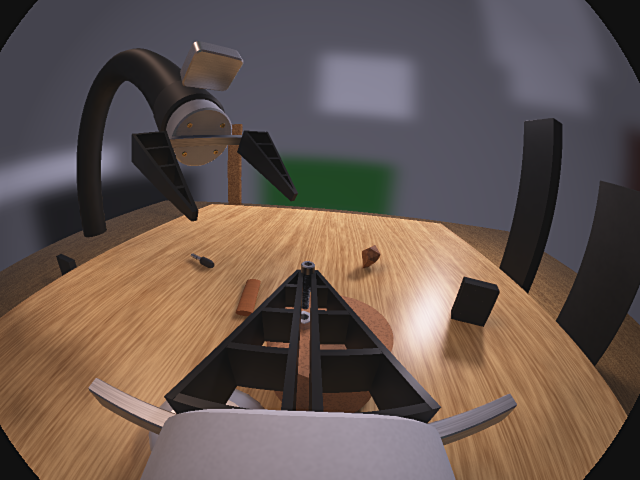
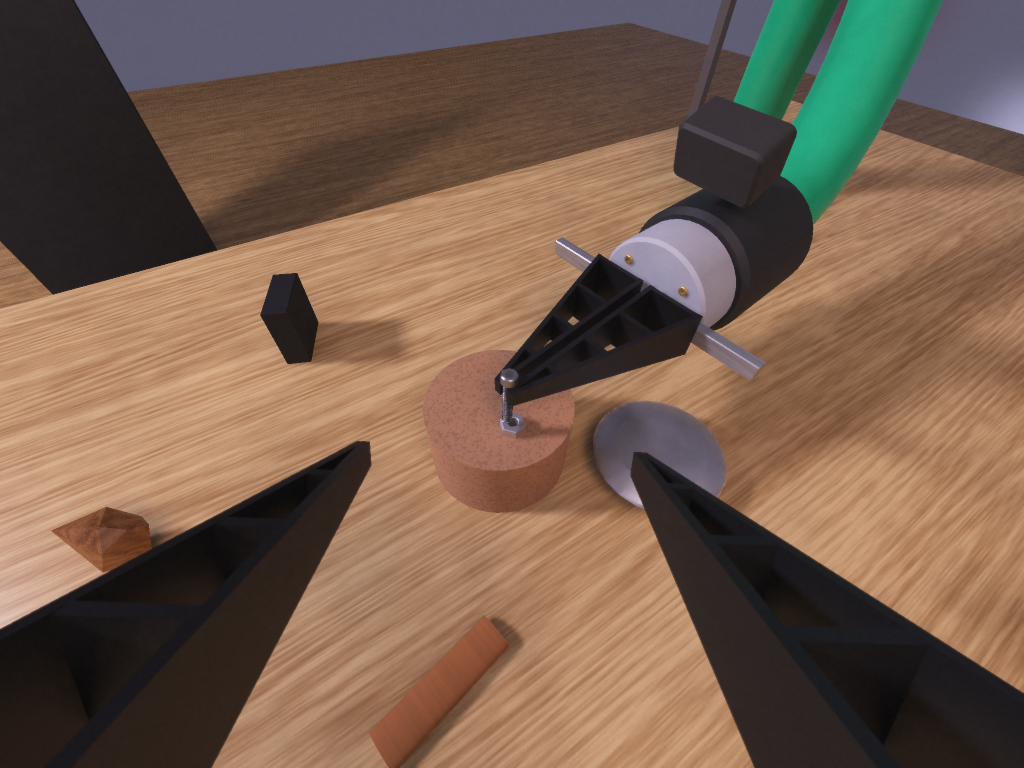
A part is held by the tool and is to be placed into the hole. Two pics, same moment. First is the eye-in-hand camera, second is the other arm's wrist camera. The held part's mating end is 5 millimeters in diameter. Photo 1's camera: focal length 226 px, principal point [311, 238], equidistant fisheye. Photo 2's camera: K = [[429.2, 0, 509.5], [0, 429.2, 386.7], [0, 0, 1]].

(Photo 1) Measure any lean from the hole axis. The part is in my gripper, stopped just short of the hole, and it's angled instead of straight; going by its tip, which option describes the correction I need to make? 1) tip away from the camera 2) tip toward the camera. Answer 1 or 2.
2
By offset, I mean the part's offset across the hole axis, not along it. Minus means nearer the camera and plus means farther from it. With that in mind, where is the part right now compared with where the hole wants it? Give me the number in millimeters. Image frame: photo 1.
+3.6 mm
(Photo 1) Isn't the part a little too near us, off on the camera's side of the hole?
No
